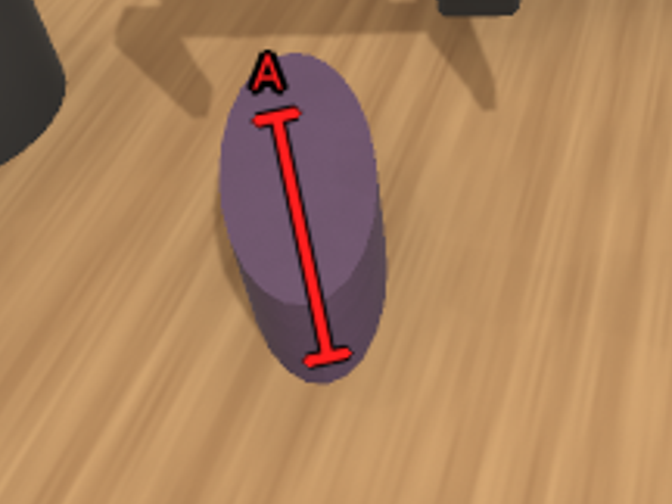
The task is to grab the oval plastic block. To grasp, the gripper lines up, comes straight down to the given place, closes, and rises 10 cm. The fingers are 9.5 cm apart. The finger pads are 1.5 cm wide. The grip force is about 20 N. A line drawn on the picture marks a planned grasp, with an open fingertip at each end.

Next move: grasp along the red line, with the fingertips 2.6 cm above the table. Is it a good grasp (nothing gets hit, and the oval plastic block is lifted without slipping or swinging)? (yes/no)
no
